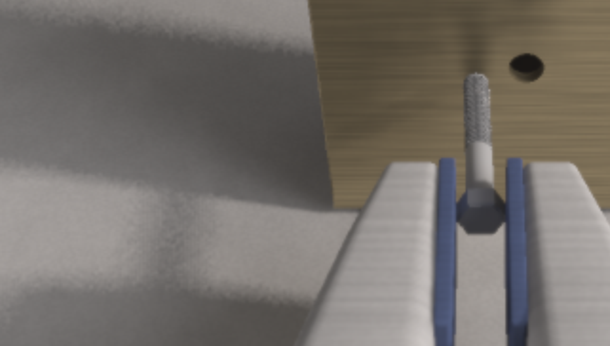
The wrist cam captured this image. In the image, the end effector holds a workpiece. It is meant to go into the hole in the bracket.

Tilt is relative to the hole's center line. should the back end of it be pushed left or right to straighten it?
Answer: left
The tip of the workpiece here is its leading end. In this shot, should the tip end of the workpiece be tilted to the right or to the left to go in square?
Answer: It should be tilted to the right.
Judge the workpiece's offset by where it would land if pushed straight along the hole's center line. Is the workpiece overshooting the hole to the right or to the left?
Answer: left
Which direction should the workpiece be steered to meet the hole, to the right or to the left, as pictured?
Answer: It should be steered to the right.
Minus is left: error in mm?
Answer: -8 mm
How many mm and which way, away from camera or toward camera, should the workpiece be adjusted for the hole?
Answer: 1 mm toward the camera.
